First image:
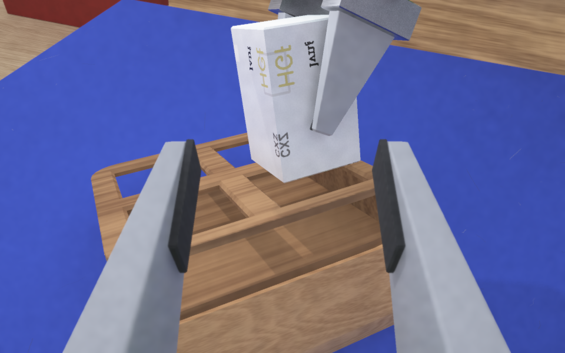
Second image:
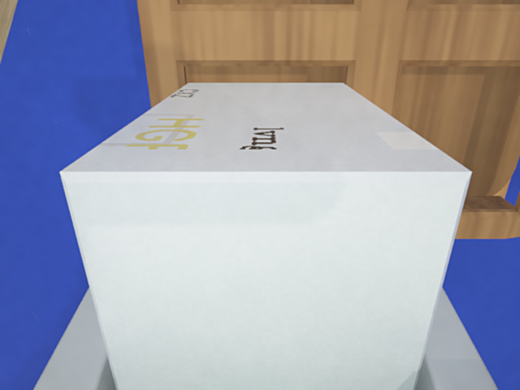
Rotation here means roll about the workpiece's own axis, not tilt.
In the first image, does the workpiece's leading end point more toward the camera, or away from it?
away
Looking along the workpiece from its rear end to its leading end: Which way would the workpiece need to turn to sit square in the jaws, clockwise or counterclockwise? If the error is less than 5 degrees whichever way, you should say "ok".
ok
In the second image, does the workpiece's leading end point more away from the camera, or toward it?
away
